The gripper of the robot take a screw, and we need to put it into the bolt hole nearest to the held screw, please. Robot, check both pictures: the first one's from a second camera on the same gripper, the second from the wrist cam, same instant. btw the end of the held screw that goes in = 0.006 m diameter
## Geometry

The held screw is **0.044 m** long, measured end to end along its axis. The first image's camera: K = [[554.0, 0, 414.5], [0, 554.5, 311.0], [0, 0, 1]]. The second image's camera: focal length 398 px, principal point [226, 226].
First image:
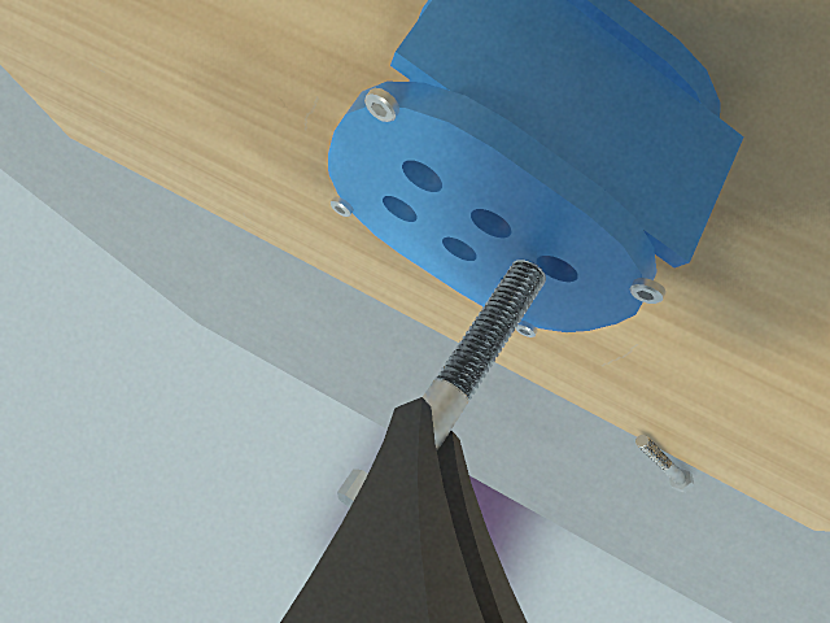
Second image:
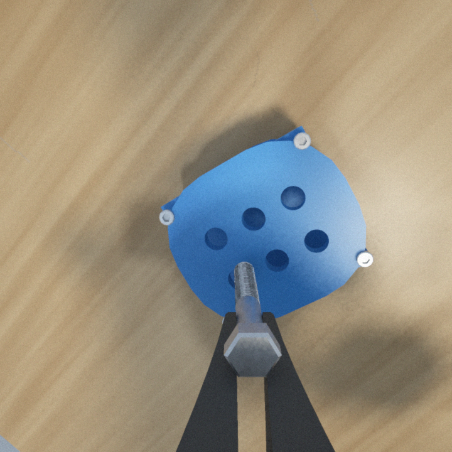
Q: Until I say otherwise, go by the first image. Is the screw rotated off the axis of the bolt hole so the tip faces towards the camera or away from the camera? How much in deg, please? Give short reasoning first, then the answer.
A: If it were straight, the screw would be seen about 64° from end-on
It's seen about 58° from end-on
Its back end leans 64 - 58 = 6° towards the camera, so its tip points away from the camera
Final answer: away, 6 deg
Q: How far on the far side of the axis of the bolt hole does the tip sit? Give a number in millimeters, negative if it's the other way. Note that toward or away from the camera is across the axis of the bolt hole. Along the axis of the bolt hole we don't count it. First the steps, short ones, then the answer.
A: The first image: tip at [529, 271], bolt hole at [556, 269]
The second image: tip at [244, 270], bolt hole at [239, 279]
Let g be the gap along the axis, d the offset away from the first image's camera, and s the offset to the right in the first image
s ≈ -3.5 mm
In the first image it looks 2.1 mm out along the axis: 0.89 g + 0.46 d + 0.01 s = 2.1
In the second image it looks 0.5 mm across the axis (right is positive): -0.9 d - 0.44 s = 0.5
Solving: g = 1.8 mm, d = 1.2 mm
Final answer: 1.2
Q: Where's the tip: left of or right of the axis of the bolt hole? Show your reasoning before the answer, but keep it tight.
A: Tip at [529, 271], bolt hole at [556, 269]
Gap along the axis ≈ 1.8 mm
Pushed straight in, it lands at [534, 262]
Its miss has a component of 22.8 px left
Scale that way ≈ 6.46 px/mm
Offset = 22.8 / 6.46 = 3.5 mm
Final answer: left
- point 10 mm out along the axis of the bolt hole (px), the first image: [529, 322]
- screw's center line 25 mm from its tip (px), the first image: [445, 399]
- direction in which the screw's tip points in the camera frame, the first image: [0.55, -0.75, 0.38]
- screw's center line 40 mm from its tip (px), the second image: [251, 345]
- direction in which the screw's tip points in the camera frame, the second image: [0.01, -0.25, 0.97]
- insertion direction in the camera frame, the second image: [0.14, -0.23, 0.96]
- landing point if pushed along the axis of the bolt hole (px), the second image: [244, 268]
